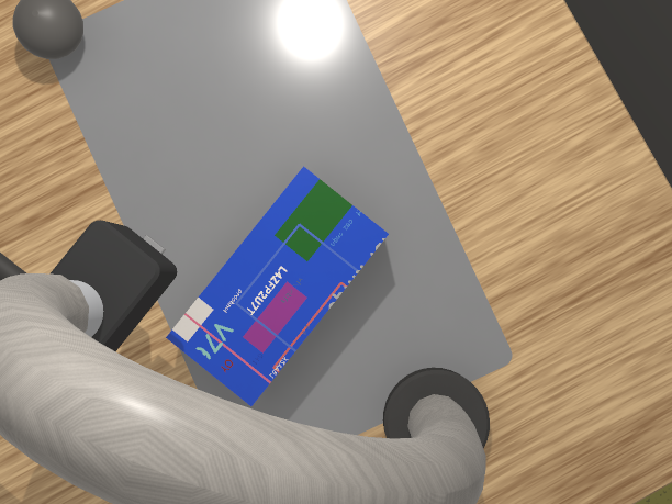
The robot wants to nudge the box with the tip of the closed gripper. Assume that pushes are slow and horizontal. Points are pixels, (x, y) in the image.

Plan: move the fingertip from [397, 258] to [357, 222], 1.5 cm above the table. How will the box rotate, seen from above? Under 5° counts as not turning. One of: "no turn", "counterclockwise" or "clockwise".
counterclockwise
